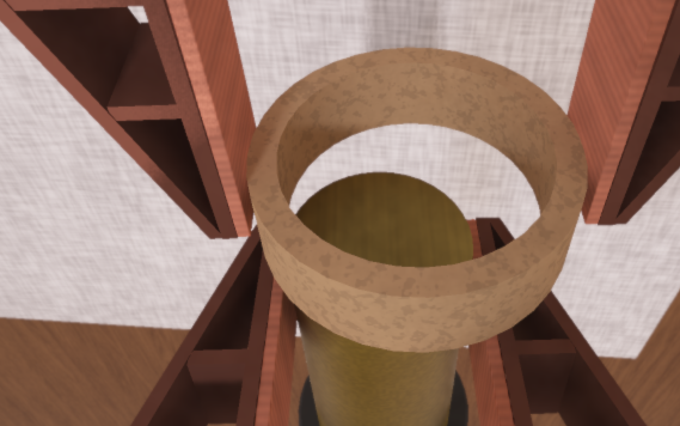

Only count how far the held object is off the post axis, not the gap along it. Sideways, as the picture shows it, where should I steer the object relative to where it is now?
Further left
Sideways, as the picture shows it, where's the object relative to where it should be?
Too far right
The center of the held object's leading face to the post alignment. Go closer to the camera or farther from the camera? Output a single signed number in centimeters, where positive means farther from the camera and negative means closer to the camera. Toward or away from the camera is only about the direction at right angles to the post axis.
-0.39
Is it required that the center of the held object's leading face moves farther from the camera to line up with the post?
No
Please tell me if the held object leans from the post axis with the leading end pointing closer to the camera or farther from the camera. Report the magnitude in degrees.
Closer, 1°
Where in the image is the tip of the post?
(378, 242)
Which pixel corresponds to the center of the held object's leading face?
(413, 210)
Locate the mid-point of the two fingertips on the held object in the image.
(414, 188)
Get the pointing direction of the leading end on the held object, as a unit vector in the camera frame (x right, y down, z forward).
[0.02, 0.70, 0.71]
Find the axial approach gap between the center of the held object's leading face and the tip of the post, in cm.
0.20 cm
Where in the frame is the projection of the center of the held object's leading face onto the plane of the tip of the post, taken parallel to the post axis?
(413, 219)
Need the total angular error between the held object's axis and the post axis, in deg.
1°
